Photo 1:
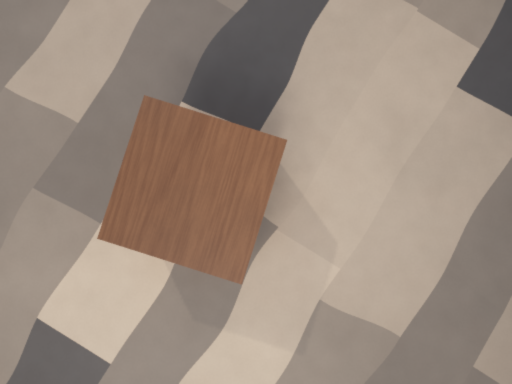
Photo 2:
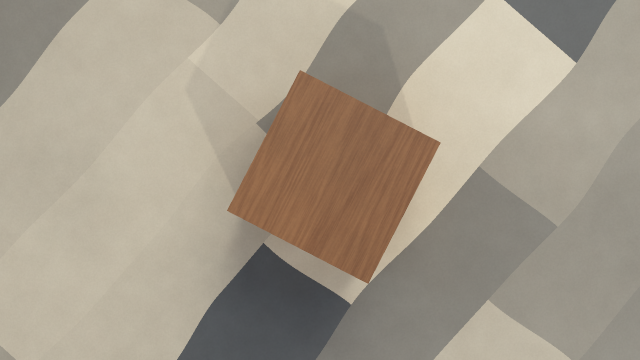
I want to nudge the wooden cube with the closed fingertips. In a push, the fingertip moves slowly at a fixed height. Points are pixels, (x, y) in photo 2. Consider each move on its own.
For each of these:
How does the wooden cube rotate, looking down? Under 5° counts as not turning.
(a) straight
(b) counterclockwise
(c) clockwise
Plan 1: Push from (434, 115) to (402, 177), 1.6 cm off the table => c
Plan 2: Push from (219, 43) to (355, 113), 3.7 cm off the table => c
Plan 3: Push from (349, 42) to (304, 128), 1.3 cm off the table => b
